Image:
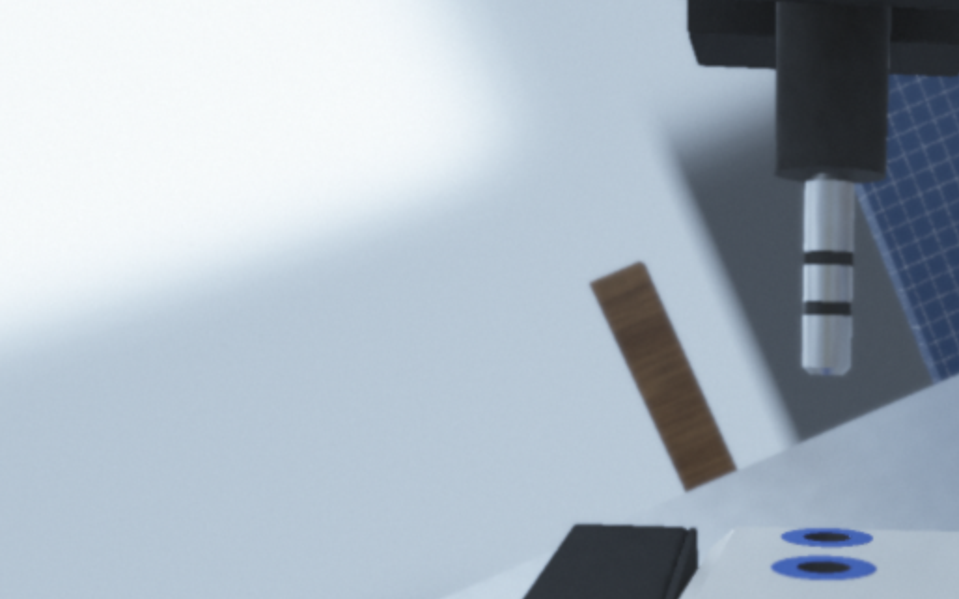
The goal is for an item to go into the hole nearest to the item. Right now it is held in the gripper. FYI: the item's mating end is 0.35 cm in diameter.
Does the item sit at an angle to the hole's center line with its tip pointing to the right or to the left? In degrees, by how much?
0 deg
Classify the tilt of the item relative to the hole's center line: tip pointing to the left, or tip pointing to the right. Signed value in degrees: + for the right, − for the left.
0
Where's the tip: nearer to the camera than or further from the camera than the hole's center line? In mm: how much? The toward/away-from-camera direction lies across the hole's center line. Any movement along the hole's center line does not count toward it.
3 mm further
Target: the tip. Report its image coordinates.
(826, 374)
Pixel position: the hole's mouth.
(823, 567)
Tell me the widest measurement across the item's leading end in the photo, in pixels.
33
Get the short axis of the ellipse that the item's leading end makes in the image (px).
1
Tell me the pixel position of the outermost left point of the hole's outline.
(796, 567)
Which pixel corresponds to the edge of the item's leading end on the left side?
(809, 373)
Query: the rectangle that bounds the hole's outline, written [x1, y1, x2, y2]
[796, 561, 851, 574]
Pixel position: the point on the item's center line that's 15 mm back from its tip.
(830, 161)
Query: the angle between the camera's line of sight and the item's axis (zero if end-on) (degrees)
88
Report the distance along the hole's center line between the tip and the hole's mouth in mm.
14 mm
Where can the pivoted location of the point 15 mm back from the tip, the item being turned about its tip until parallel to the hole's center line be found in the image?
(830, 161)
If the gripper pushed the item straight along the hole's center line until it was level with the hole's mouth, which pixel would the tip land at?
(822, 558)
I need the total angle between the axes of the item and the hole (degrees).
1
